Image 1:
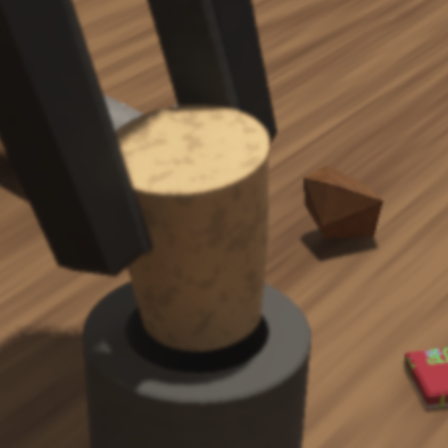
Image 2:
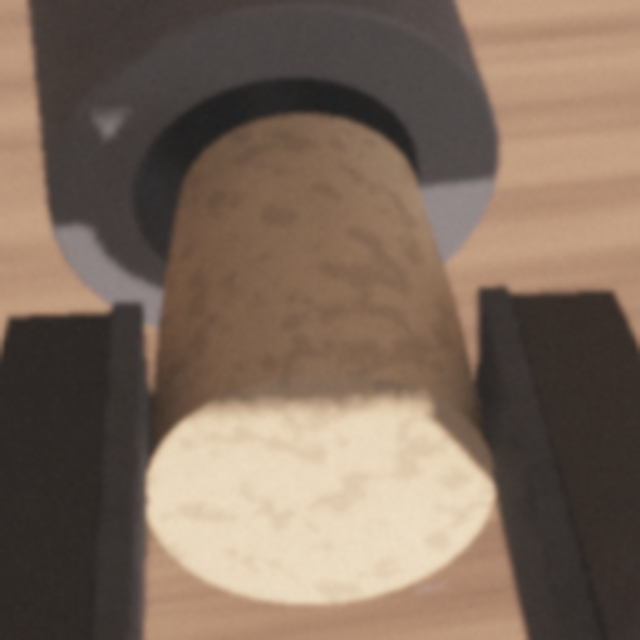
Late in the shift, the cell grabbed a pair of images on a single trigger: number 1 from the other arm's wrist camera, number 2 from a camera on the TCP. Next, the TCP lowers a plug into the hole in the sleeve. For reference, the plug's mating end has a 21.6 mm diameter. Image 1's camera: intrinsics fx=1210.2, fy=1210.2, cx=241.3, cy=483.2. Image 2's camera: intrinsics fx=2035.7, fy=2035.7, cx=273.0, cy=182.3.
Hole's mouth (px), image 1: x=197, y=329
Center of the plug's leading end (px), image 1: x=202, y=312
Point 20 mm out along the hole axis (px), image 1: x=198, y=213
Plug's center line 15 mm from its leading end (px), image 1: x=193, y=229
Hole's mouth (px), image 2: x=276, y=188
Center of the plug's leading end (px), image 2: x=298, y=208
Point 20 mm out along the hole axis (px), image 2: x=318, y=383
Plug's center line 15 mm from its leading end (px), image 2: x=309, y=349
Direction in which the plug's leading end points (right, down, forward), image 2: [-0.04, -0.65, 0.76]
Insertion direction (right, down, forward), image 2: [-0.15, -0.67, 0.72]
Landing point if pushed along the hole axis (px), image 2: x=294, y=186
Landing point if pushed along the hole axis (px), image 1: x=202, y=325
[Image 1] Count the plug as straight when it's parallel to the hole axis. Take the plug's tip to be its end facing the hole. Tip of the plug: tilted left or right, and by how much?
Right by 5°
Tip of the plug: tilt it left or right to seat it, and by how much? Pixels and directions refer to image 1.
Left by 5°
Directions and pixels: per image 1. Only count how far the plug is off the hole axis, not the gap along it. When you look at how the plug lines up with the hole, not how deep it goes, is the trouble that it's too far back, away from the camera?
Yes
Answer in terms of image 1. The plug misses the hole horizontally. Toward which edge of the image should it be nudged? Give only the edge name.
left
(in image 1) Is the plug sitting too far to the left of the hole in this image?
No
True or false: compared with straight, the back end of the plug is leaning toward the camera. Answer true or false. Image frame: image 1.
true
